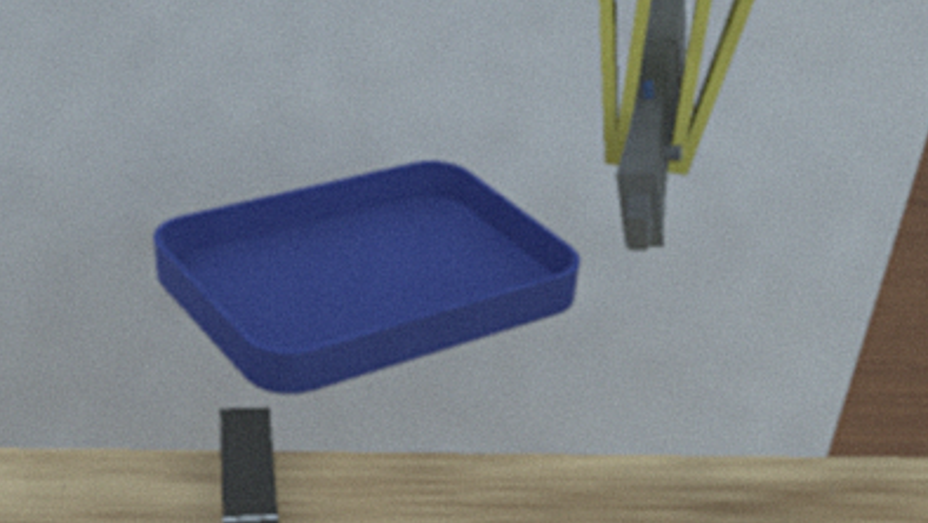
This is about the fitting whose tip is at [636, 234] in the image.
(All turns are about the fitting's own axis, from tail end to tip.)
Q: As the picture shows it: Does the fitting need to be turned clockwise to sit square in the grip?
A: Yes
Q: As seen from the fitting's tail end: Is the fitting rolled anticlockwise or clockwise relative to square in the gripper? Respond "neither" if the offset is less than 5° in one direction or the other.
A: Clockwise
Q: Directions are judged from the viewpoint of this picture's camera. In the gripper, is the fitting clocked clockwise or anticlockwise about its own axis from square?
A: Anticlockwise
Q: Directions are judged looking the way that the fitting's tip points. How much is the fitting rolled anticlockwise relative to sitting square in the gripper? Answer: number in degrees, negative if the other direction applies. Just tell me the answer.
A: -14
